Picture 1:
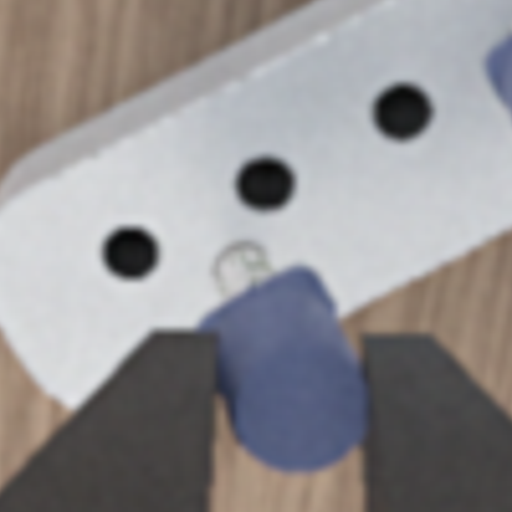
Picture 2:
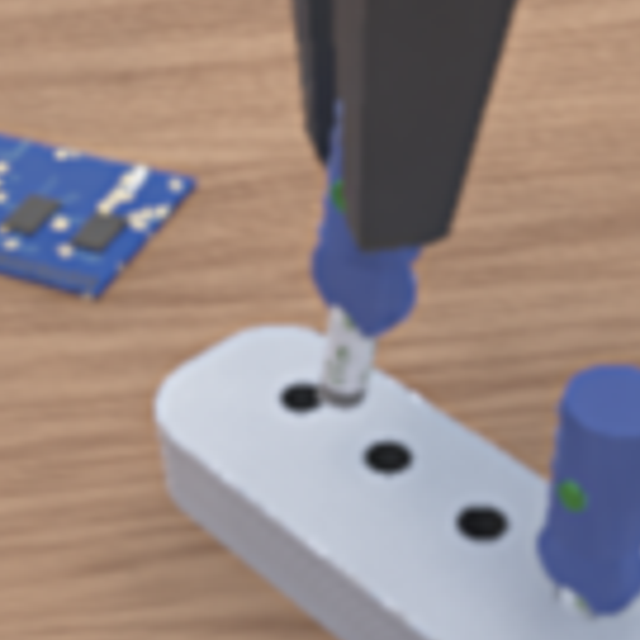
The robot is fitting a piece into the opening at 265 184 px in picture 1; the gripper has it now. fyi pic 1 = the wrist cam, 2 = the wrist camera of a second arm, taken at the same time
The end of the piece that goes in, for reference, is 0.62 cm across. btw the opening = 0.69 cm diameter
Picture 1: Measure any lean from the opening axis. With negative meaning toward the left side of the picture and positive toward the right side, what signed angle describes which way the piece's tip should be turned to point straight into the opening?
+6°
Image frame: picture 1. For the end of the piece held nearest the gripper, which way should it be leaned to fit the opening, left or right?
left
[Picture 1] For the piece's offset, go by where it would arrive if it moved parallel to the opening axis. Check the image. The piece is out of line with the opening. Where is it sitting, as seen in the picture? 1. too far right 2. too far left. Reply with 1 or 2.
2
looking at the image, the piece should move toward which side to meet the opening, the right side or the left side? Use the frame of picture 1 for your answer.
the right side
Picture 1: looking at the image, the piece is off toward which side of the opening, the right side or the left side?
the left side
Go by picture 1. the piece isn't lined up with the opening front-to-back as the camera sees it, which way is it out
back, away from the camera
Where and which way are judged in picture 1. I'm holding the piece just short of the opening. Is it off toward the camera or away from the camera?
It's off away from the camera.
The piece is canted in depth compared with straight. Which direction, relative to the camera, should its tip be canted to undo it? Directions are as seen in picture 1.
Toward the camera
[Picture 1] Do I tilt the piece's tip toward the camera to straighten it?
Yes.
